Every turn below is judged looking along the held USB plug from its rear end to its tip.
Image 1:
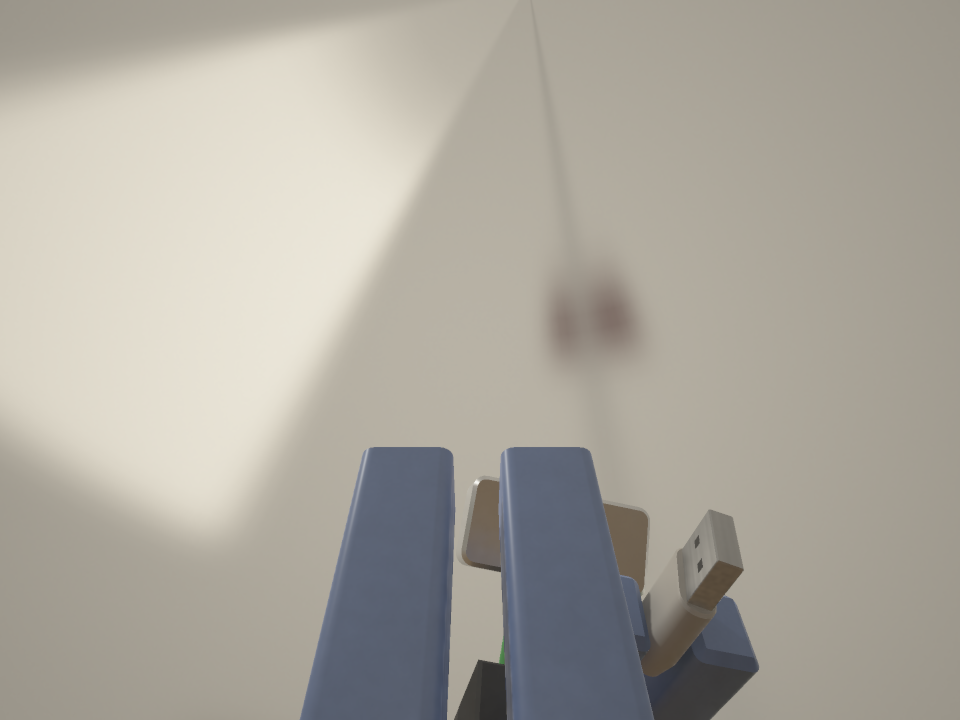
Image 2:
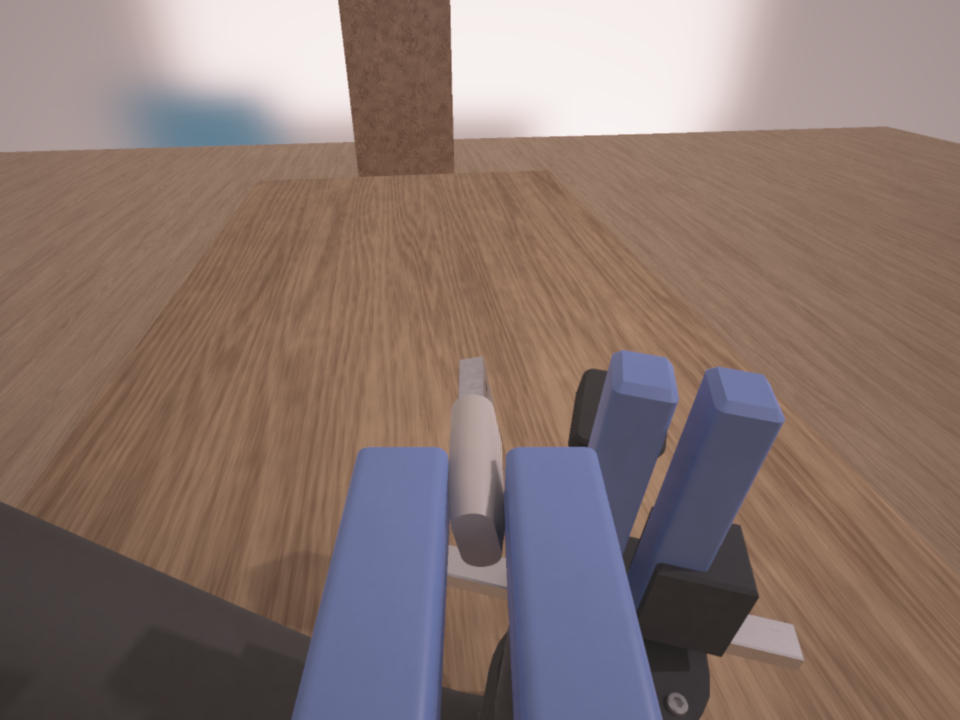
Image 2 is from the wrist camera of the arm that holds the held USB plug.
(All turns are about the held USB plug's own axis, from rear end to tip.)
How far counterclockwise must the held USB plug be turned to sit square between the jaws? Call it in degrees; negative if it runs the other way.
-11
